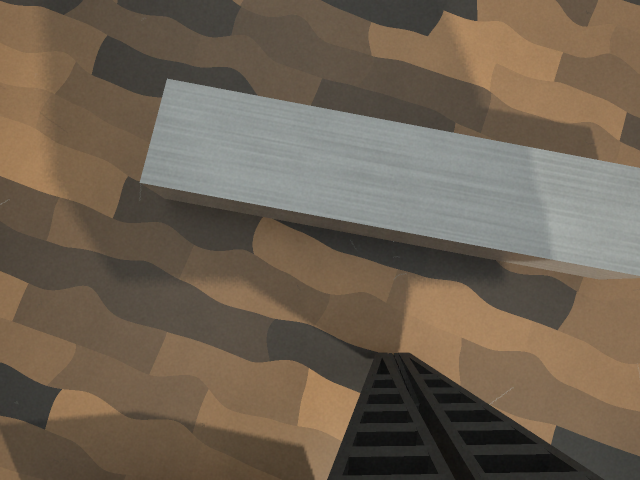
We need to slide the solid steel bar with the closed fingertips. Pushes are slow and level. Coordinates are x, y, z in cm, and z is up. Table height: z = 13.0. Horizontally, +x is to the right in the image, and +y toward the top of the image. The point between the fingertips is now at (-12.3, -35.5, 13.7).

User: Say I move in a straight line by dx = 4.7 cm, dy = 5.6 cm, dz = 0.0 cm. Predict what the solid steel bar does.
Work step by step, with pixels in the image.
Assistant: The push goes from (391, 366) to (524, 194).
In the image, it goes mostly up.
The center of mass is at (396, 185).
The push's line passes right of the center of mass.
Pushing up, right of the center of mass, turns it counterclockwise.
Answer: It slides, and turns counterclockwise by about 20° (seen from above).

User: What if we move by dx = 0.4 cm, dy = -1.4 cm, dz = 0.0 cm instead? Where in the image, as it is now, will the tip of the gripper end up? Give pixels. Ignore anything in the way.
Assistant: (405, 412)

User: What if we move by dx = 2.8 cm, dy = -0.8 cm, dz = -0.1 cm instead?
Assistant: (478, 391)
